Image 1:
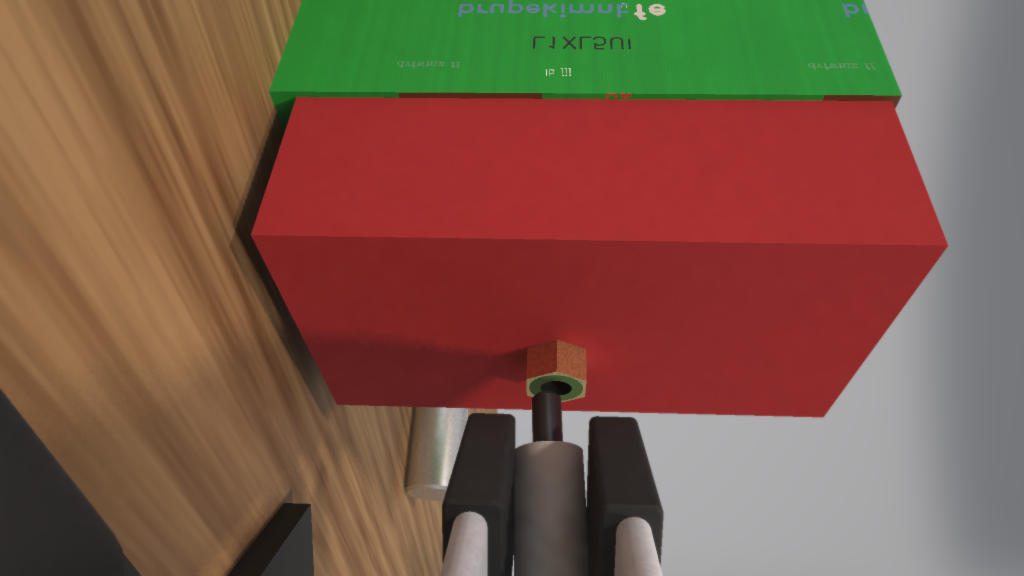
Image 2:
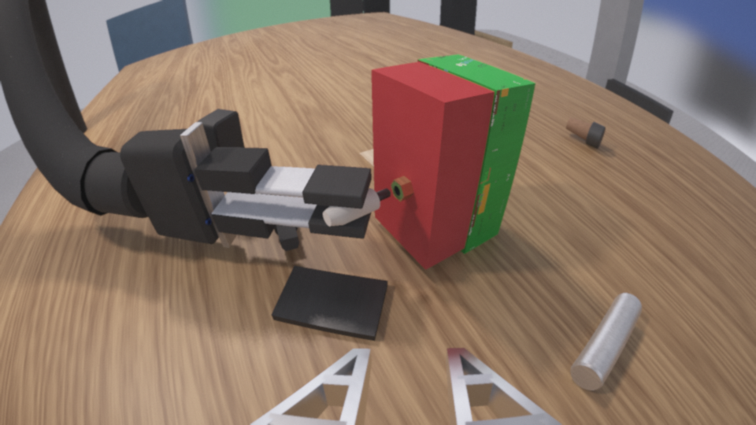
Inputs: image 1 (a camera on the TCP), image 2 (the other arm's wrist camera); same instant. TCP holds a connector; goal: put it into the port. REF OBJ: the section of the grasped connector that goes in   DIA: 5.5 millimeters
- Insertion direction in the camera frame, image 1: [0.04, -0.82, 0.58]
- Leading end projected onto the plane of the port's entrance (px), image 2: [393, 190]
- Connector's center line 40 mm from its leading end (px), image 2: [327, 218]
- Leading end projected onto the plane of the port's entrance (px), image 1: [546, 379]
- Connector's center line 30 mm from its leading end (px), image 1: [551, 564]
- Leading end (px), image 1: [546, 394]
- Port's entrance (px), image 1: [556, 388]

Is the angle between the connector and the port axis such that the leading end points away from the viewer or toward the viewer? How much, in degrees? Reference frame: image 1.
Toward, 4.9°
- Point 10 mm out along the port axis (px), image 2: [382, 196]
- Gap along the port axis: 3.3 mm

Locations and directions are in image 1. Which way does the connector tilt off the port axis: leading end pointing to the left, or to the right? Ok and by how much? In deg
Left, 2.8°

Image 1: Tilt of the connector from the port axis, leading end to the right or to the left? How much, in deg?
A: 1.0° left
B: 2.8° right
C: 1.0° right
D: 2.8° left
D
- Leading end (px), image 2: [388, 192]

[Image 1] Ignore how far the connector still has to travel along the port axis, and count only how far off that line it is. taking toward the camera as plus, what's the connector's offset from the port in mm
+3.6 mm

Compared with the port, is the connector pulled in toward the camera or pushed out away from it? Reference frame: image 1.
Pulled in
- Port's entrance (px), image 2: [397, 190]
